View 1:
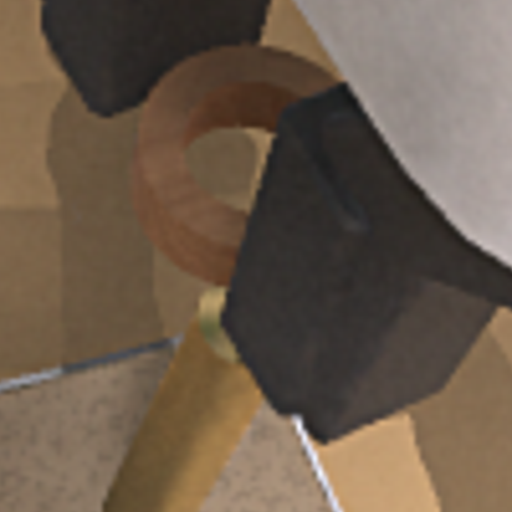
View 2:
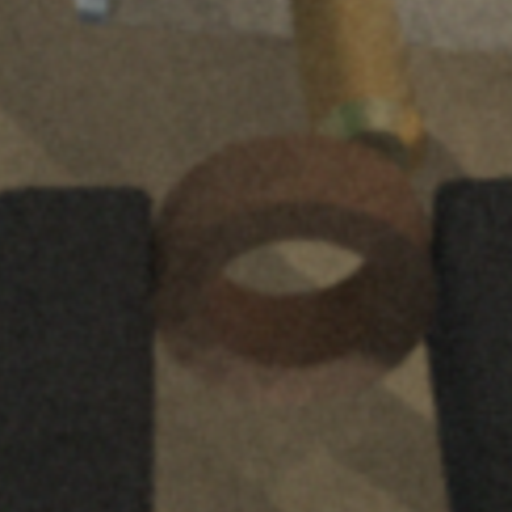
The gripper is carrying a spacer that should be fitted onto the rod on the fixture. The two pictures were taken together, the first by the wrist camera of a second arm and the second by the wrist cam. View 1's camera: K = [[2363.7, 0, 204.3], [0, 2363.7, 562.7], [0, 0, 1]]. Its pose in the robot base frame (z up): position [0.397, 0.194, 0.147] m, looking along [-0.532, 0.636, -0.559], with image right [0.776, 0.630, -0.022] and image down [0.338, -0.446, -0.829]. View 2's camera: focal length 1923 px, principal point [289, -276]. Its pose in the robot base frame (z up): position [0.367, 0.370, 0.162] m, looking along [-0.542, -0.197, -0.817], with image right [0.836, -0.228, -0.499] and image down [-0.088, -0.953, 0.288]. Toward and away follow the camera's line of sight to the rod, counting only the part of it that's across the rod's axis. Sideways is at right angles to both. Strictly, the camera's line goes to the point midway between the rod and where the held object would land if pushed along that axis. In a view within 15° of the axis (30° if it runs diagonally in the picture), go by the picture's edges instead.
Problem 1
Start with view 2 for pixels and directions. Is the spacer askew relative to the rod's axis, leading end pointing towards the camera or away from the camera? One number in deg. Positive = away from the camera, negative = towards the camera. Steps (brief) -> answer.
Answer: Leading end at [289, 232]
10 mm back along its center line: [299, 361]
If it were straight, that would be at [304, 346]
The difference has a component of 14.6 px away from the camera
At about 13.57 px/mm, that's 14.6 / 13.57 = 1.1 mm
Its tail end leans asin(1.1 / 10) = 6° that way, so its leading end points towards the camera
Final answer: -6
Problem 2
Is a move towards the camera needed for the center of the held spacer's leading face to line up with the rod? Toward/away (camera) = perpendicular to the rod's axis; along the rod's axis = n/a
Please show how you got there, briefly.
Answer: View 2: leading end at [289, 232], rod at [372, 160]
View 1: leading end at [245, 190], rod at [253, 312]
Let g be the gap along the axis, d the offset away from view 2's camera, and s the offset to the right in view 2
s ≈ -6.0 mm
In view 2 it looks 3.3 mm out along the axis: 0.61 g + 0.79 d + 0.03 s = 3.3
In view 1 it looks 7.4 mm out along the axis: 0.55 g - 0.74 d - 0.37 s = 7.4
Solving: g = 7.5 mm, d = -1.4 mm
Final answer: no
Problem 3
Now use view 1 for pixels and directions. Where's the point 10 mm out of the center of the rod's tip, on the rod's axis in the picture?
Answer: [290, 242]
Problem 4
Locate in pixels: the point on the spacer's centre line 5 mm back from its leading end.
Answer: [255, 153]
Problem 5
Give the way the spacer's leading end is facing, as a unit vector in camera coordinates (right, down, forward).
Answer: [-0.13, 0.38, 0.92]
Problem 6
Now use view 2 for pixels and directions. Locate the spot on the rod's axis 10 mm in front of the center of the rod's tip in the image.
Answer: [392, 261]
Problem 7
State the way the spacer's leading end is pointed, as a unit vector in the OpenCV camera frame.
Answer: [-0.05, -0.51, 0.86]
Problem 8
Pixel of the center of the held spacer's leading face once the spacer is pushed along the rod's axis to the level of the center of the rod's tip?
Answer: [280, 157]
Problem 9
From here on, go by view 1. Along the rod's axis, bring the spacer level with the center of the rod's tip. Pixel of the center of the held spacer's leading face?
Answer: [219, 243]
